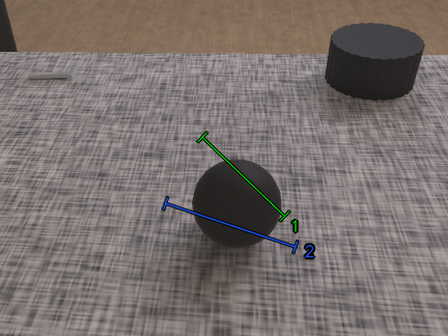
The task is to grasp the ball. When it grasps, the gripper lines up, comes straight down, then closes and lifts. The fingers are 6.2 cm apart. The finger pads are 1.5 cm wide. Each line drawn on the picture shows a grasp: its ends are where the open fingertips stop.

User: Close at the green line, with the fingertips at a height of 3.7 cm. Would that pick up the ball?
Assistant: No
